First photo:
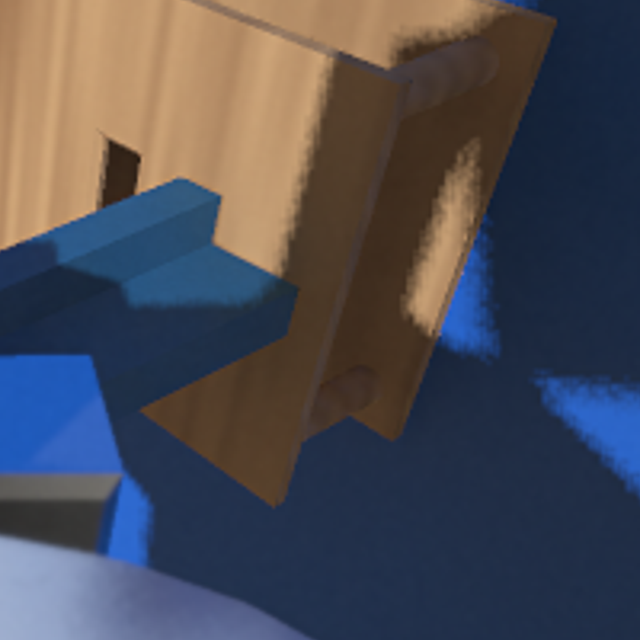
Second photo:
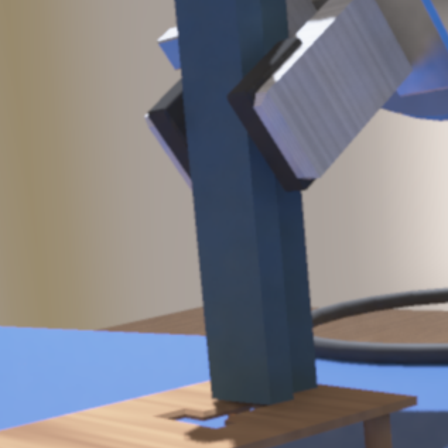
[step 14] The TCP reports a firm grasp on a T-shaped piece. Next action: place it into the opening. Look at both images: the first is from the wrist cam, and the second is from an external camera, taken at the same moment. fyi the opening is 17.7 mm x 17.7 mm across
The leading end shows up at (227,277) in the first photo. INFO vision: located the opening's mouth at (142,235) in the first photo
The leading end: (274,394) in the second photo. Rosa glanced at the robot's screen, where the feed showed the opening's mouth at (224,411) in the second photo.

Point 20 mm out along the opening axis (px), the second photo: (214,304)
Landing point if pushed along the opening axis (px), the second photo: (275,396)
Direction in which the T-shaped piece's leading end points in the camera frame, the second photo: [0.09, 0.99, 0.15]
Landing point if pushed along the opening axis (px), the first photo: (231,276)

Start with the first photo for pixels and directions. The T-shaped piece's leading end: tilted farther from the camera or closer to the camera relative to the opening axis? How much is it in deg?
Farther, 2°
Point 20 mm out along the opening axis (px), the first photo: (9,292)
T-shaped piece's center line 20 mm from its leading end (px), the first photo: (94,339)

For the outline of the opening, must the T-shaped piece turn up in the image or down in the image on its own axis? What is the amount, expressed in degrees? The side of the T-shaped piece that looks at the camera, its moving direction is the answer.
Down, 1°

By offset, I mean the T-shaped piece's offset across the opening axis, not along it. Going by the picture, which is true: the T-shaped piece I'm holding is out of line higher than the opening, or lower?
lower

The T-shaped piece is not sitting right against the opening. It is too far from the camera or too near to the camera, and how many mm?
Too near to the camera, by 10.6 mm.

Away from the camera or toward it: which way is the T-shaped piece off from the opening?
toward
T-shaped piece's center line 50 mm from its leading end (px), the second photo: (252,131)
